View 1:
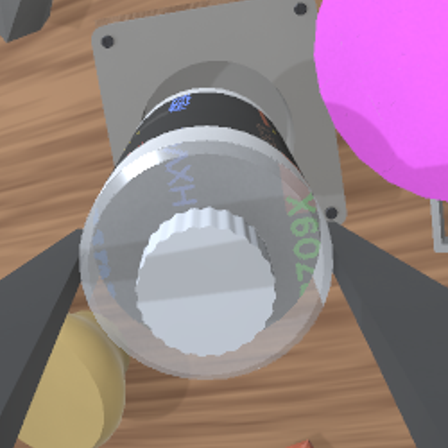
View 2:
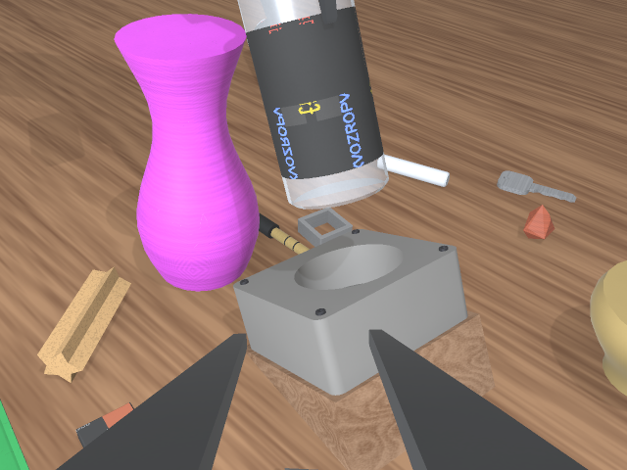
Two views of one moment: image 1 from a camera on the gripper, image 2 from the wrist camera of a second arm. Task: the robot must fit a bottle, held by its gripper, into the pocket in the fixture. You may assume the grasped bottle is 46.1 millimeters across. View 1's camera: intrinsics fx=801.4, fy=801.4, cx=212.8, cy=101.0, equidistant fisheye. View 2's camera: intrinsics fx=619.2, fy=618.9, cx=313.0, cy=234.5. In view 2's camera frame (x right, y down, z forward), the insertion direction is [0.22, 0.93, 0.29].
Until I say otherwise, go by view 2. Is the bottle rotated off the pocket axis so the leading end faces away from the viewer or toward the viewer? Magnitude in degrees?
away, 1 deg
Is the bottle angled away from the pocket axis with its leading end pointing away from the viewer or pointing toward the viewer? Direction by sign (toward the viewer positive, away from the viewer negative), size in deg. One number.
-1
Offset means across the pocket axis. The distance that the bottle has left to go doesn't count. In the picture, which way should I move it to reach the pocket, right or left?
left
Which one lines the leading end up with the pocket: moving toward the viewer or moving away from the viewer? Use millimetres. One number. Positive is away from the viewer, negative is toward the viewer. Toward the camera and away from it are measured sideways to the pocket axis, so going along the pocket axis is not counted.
2.6
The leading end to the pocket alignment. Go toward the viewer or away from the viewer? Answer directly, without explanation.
away
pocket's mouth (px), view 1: (217, 138)
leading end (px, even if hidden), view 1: (207, 165)
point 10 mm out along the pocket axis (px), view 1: (217, 143)
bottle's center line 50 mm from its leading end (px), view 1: (206, 207)
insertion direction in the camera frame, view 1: [-0.02, -0.13, 0.99]
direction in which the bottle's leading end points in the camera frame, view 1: [0.00, -0.12, 0.99]
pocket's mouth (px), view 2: (348, 265)
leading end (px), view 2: (338, 192)
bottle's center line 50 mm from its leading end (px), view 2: (313, 81)
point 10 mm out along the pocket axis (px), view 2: (343, 245)
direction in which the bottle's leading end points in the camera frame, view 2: [0.22, 0.93, 0.31]
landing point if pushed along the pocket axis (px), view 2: (355, 265)
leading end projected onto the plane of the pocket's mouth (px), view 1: (206, 143)
